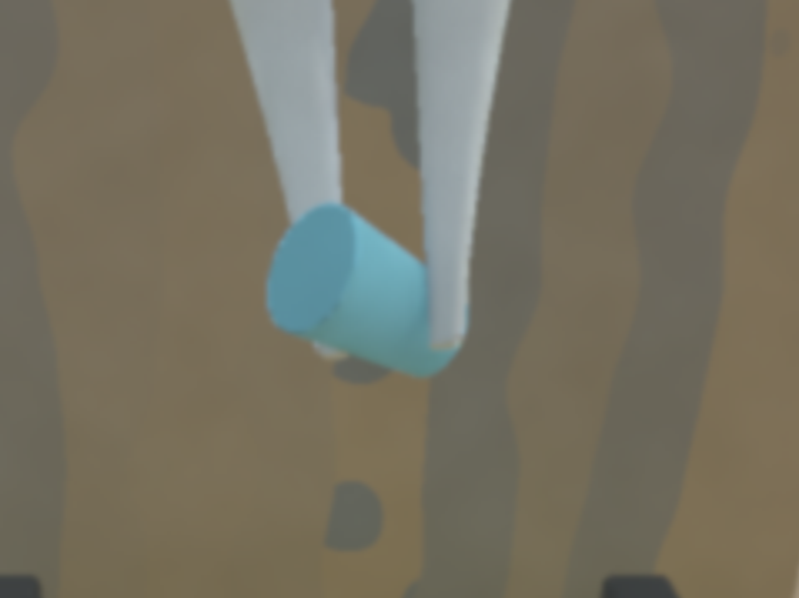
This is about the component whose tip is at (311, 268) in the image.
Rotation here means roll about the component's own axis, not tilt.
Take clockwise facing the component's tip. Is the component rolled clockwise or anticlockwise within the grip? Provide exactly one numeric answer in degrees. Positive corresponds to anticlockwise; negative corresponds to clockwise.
-31
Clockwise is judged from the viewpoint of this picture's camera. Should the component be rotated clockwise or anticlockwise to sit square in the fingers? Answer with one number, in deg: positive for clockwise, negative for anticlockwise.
-31
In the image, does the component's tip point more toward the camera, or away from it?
Toward
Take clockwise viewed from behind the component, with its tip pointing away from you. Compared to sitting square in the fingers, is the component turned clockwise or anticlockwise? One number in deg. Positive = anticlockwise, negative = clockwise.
31
